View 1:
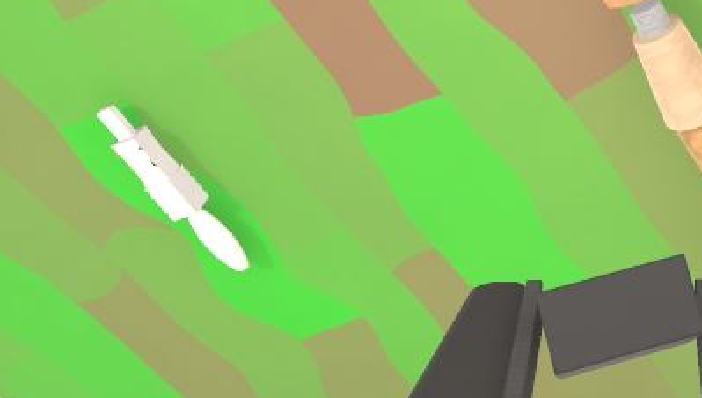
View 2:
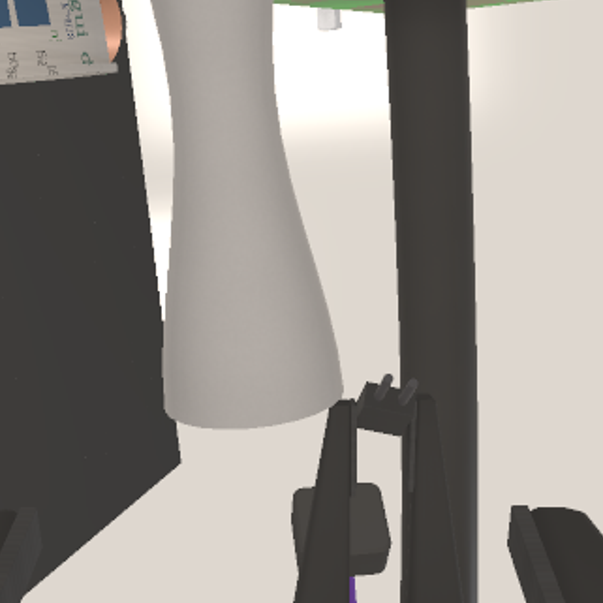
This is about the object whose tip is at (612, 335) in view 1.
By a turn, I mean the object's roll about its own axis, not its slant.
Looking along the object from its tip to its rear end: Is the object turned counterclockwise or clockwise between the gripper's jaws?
clockwise
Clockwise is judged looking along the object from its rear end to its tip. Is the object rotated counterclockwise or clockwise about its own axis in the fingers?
counterclockwise
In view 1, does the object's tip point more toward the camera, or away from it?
away
